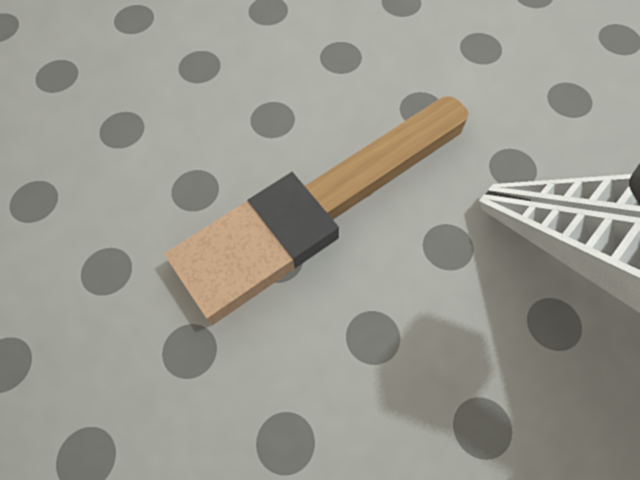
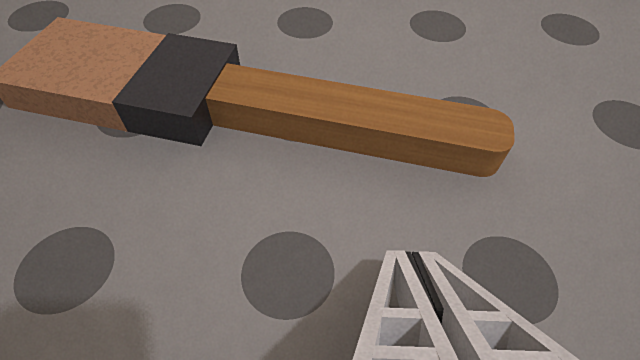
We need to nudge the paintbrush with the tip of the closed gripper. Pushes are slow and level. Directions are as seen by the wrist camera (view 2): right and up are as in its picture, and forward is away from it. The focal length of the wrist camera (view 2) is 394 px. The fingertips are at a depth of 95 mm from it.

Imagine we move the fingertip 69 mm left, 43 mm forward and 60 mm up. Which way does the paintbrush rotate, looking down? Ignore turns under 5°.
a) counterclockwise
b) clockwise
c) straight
c

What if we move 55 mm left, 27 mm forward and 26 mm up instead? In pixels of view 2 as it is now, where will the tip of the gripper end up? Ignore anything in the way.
(212, 161)

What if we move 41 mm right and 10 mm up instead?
(578, 221)

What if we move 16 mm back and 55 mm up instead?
(427, 6)
